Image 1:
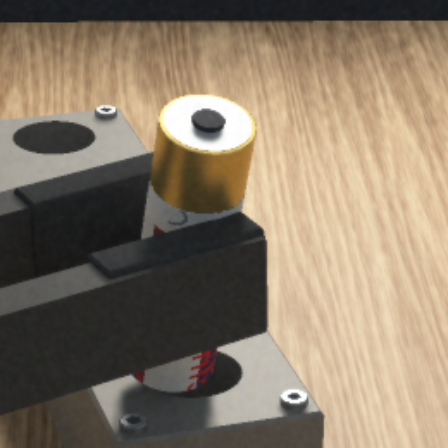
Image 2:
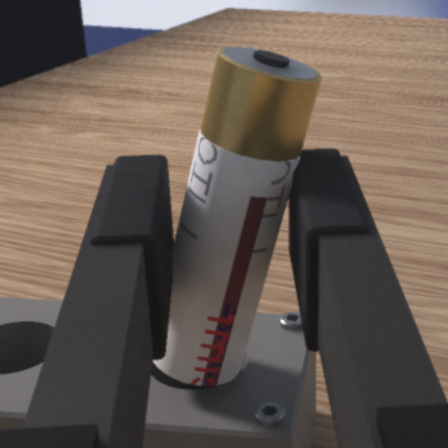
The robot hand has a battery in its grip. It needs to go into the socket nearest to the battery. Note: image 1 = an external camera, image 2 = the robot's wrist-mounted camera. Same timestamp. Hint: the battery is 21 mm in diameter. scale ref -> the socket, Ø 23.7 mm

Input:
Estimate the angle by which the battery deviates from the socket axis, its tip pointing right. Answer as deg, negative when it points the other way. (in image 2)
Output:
-15
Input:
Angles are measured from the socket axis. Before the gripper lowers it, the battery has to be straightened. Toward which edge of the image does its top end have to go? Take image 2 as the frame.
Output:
Left
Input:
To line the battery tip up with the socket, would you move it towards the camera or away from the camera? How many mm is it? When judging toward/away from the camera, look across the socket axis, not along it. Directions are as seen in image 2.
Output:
away, 6.0 mm
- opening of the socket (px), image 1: [191, 372]
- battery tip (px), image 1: [169, 361]
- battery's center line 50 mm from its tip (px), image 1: [196, 195]
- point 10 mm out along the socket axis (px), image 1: [192, 334]
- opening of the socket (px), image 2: [198, 359]
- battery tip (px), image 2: [195, 358]
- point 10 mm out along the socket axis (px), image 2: [195, 323]
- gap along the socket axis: 4.4 mm
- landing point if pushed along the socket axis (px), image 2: [196, 374]
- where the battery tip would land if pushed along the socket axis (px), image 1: [168, 377]
